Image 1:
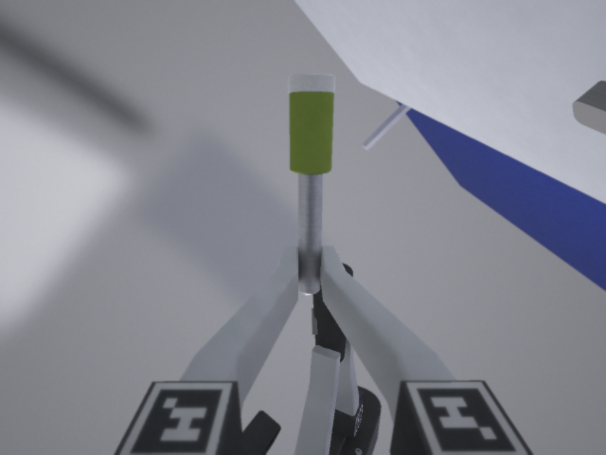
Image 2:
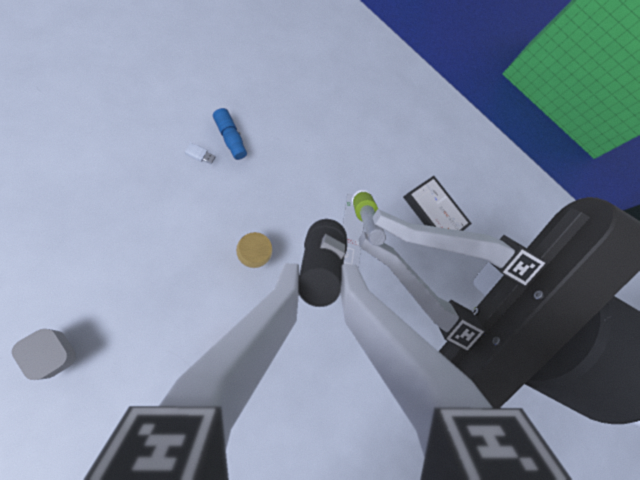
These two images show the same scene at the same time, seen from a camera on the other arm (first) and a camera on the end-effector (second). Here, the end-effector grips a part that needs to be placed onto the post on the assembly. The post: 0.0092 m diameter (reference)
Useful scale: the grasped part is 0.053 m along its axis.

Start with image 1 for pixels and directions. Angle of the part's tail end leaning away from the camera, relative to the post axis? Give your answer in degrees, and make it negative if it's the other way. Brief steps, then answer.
Leading end at (331, 270)
30 mm back along its center line: (330, 320)
If it were straight, that would be at (329, 321)
The difference has a component of 1.6 px further from the camera
At about 1.16 px/mm, that's 1.6 / 1.16 = 1.4 mm
Its tail end leans asin(1.4 / 30) = 3° that way, so its leading end points nearer to the camera
=> 3
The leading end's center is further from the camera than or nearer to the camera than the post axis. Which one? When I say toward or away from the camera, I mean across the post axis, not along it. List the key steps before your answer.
Image 1: leading end at (331, 270), post at (309, 289)
Image 2: leading end at (326, 237), post at (377, 238)
Let g be the gap along the axis, d the offset away from image 1's camera, and s the offset to the right in image 1
s ≈ 10.1 mm
In image 1 it looks -9.3 mm out along the axis: 0.86 g - 0.51 d + 0.02 s = -9.3
In image 2 it looks -23.8 mm across the axis (right is positive): -0.67 d - 0.74 s = -23.8
Solving: g = 3.4 mm, d = 24.4 mm
=> further
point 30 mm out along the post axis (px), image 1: (308, 347)
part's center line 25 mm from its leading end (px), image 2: (323, 257)
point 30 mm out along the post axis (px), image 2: (386, 262)
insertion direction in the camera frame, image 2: [0.02, -0.36, 0.93]
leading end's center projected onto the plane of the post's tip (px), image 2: (326, 235)
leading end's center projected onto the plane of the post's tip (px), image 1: (332, 264)
